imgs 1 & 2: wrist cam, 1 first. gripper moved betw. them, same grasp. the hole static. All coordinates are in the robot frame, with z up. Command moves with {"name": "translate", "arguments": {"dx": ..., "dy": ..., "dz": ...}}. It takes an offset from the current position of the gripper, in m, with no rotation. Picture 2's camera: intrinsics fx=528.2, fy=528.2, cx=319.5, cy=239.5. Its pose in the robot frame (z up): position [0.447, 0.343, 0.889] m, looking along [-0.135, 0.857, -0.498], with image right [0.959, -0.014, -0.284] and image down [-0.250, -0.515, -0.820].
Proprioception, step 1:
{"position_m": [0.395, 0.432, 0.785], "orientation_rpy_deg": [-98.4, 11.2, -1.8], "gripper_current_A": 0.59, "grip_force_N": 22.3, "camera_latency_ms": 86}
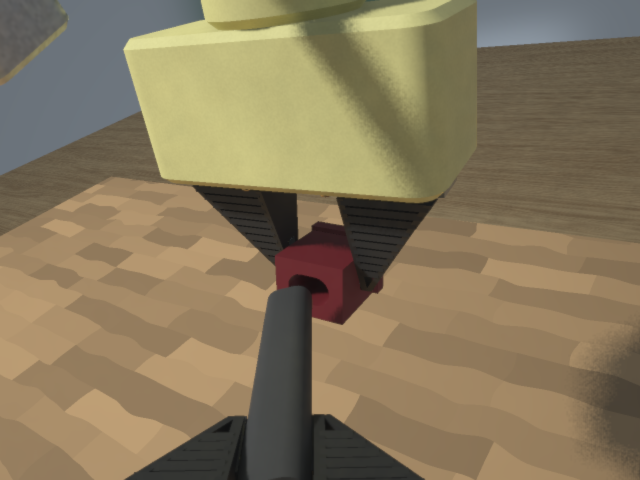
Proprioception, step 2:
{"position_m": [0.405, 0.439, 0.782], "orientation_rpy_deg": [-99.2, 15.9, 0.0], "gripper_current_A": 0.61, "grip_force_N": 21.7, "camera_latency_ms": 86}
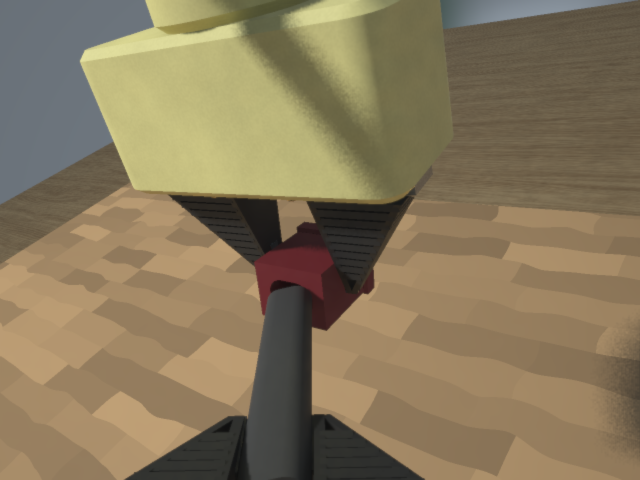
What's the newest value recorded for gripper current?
0.61 A

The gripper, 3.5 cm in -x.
{"name": "translate", "arguments": {"dx": -0.035, "dy": 0.000, "dz": 0.000}}
